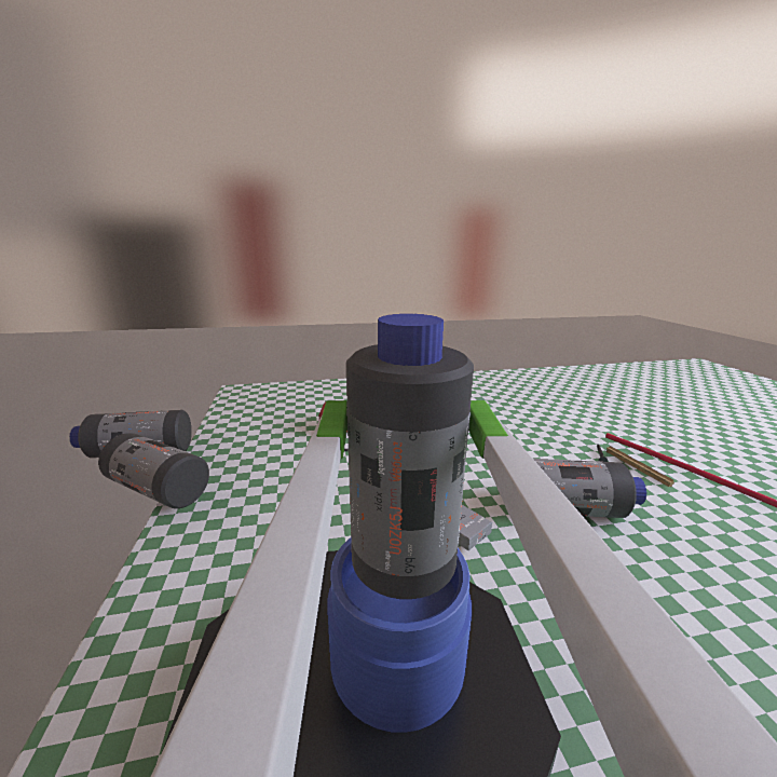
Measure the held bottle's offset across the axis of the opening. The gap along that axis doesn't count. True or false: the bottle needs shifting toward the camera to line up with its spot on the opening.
False
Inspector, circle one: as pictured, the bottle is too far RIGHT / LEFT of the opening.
Right
